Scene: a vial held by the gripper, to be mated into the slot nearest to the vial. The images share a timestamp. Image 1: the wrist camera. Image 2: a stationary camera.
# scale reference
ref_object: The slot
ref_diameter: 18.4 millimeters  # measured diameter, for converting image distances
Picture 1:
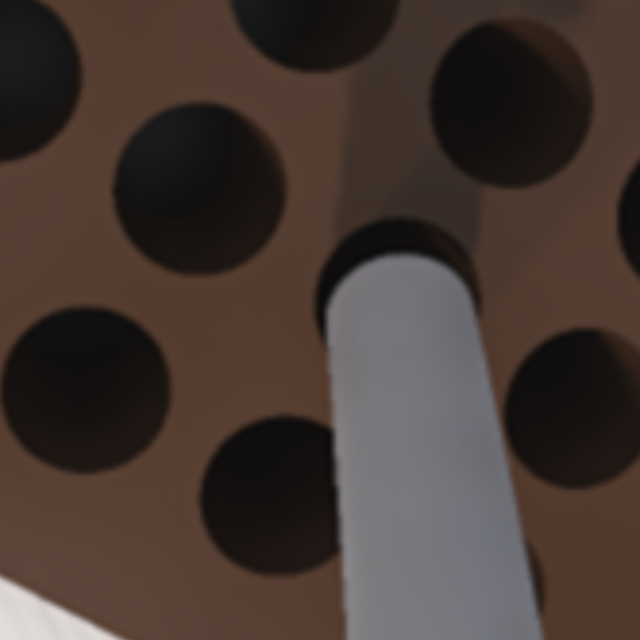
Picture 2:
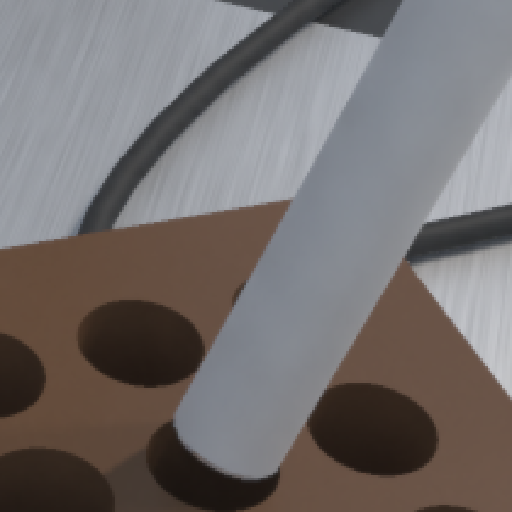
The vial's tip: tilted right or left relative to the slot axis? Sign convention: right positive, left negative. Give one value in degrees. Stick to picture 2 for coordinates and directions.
-14
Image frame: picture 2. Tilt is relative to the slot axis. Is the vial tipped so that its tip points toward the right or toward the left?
Its tip points toward the left.
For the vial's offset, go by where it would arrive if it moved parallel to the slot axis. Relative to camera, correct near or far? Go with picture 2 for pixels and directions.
Near
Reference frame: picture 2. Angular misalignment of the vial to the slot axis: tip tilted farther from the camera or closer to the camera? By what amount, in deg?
Closer, 16°
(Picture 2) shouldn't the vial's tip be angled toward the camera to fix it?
no
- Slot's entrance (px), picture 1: [398, 302]
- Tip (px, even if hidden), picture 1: [399, 316]
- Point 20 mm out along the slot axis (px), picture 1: [439, 337]
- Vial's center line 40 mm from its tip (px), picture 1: [432, 548]
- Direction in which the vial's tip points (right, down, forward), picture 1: [0.10, -0.51, 0.85]
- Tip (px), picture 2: [223, 445]
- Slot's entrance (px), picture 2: [213, 462]
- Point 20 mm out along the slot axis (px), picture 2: [240, 353]
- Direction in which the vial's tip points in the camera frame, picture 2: [-0.38, 0.78, 0.51]
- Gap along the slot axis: 2.6 mm
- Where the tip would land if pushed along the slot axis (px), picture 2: [219, 459]
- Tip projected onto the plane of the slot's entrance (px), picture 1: [394, 312]
